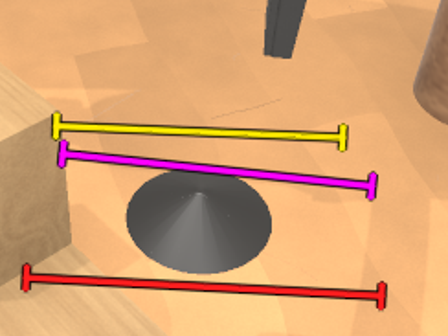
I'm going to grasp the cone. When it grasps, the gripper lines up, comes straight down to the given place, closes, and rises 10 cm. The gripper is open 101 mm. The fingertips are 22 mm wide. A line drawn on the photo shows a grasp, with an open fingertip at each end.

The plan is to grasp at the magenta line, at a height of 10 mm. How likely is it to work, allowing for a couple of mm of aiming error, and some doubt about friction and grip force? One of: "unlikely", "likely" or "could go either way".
unlikely
